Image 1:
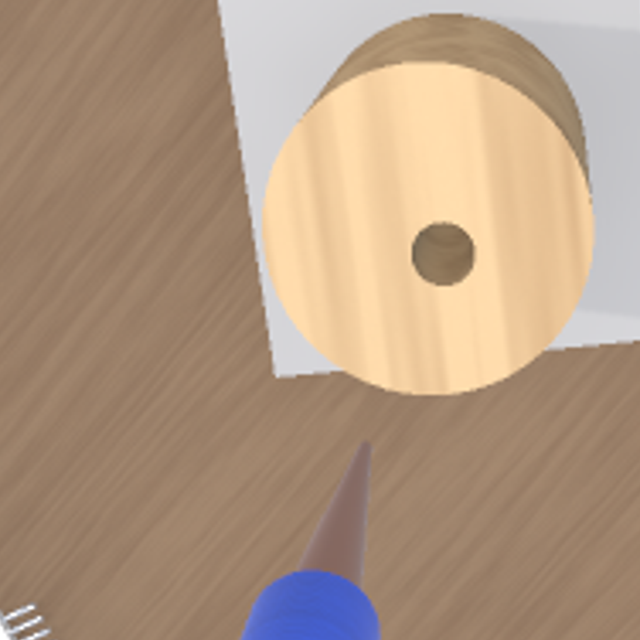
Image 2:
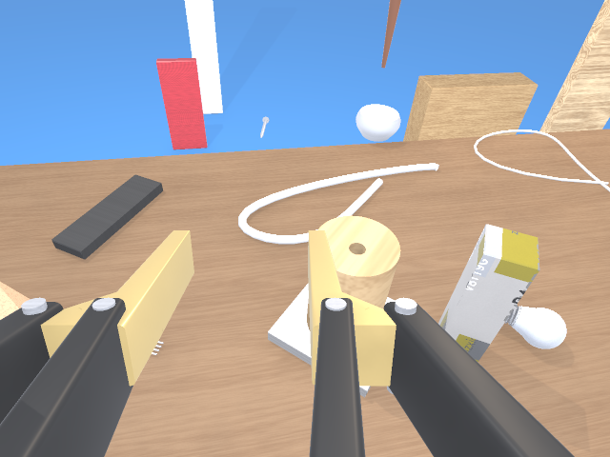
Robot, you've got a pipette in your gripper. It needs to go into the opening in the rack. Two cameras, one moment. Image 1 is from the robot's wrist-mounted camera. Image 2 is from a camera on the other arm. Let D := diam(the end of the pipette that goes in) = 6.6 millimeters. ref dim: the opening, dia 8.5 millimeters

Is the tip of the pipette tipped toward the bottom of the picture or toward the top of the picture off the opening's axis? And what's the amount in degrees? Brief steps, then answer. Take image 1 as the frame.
Tip at (365, 448)
30 mm back along its center line: (337, 549)
If it were straight, that would be at (337, 549)
The difference has a component of 0.0 px toward the bottom of the picture
At about 11.61 px/mm, that's 0.0 / 11.61 = 0.0 mm
Its tail end leans asin(0.0 / 30) = 0° that way
Final answer: 0°
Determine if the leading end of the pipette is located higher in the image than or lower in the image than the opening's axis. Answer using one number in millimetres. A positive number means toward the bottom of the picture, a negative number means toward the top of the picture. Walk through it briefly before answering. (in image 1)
Tip at (365, 448), opening at (443, 254)
Gap along the axis ≈ 88.7 mm
Pushed straight in, it lands at (416, 261)
Its miss has a component of 7.2 px toward the bottom of the picture
Scale that way ≈ 7.61 px/mm
Offset = 7.2 / 7.61 = 0.9 mm
Final answer: 0.9
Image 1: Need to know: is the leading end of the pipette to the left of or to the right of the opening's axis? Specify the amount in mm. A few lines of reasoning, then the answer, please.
Tip at (365, 448), opening at (443, 254)
Gap along the axis ≈ 88.7 mm
Pushed straight in, it lands at (416, 261)
Its miss has a component of 26.8 px to the left
Scale that way ≈ 7.61 px/mm
Offset = 26.8 / 7.61 = 3.5 mm
Final answer: 3.5 mm left
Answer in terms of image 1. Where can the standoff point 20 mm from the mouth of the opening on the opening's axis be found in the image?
(436, 286)
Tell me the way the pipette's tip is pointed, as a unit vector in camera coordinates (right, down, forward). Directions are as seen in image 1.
[0.00, -0.38, 0.93]
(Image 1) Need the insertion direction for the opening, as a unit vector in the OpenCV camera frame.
[0.00, -0.38, 0.93]
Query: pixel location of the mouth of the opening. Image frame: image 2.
(357, 248)
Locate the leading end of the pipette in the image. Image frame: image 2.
(383, 67)
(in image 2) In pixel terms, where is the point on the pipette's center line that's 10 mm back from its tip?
(388, 36)
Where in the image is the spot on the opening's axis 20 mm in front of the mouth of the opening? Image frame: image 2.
(363, 218)
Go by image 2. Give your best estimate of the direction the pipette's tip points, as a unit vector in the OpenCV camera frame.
[-0.05, 0.73, 0.69]
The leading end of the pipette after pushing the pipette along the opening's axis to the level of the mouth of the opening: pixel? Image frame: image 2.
(350, 246)
